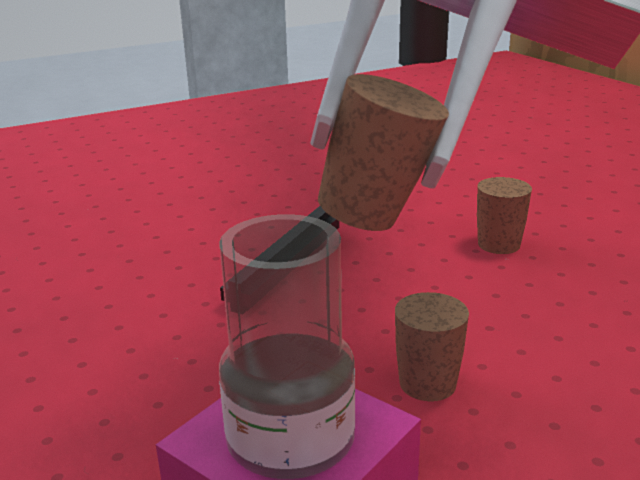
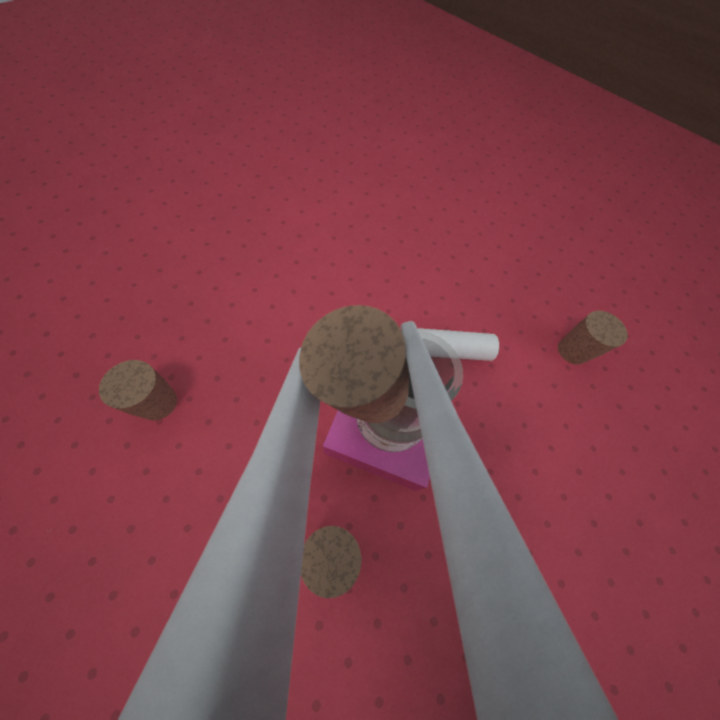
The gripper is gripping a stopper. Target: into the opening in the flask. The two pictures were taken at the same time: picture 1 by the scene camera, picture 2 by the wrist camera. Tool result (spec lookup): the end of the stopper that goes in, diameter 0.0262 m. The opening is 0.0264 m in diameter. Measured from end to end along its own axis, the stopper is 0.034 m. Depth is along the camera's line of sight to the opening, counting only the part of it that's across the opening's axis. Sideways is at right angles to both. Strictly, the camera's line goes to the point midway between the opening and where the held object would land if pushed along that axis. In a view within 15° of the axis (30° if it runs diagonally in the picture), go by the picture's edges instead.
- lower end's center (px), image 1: (356, 209)
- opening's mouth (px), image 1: (280, 239)
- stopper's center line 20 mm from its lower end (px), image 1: (380, 144)
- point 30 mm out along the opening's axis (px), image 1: (274, 134)
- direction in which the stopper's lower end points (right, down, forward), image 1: [-0.29, 0.84, 0.46]
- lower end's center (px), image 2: (375, 390)
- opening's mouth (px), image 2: (420, 367)
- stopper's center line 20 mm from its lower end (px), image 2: (362, 371)
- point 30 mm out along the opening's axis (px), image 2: (445, 326)
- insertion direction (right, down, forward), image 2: [-0.08, 0.43, 0.90]
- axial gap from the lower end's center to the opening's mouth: 6 mm
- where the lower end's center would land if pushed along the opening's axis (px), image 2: (373, 396)
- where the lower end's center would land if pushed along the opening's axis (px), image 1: (356, 228)

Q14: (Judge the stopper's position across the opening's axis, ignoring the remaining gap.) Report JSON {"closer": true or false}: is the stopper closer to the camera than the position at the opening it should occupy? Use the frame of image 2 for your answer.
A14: {"closer": true}

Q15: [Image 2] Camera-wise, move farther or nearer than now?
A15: Farther

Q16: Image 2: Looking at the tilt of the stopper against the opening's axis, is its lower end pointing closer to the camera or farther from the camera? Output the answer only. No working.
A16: farther

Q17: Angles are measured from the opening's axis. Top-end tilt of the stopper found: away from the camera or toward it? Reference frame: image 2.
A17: The top end is tilted 12° toward the camera.

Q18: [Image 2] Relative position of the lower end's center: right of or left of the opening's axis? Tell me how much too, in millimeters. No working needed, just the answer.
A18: 11 mm left

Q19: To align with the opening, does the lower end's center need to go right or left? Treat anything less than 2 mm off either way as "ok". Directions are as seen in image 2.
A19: right

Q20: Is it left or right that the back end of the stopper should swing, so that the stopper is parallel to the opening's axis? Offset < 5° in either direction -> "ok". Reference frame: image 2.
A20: right

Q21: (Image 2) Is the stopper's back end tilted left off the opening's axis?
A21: yes

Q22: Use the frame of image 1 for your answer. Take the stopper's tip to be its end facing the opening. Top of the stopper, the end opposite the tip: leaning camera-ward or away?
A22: Camera-ward

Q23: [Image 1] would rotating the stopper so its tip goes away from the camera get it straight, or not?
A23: no
